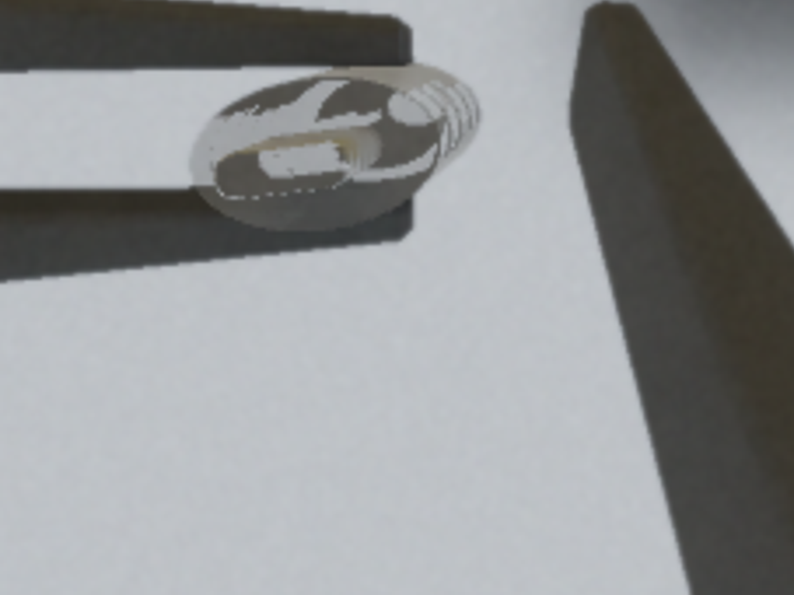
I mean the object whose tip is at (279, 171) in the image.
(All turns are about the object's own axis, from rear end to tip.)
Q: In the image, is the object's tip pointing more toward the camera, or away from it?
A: toward

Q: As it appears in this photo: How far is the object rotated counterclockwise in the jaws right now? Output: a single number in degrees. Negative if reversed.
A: +8

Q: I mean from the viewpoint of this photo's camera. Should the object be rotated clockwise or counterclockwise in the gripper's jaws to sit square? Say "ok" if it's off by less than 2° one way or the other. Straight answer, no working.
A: clockwise

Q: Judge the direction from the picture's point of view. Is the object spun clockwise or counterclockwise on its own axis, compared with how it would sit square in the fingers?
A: counterclockwise
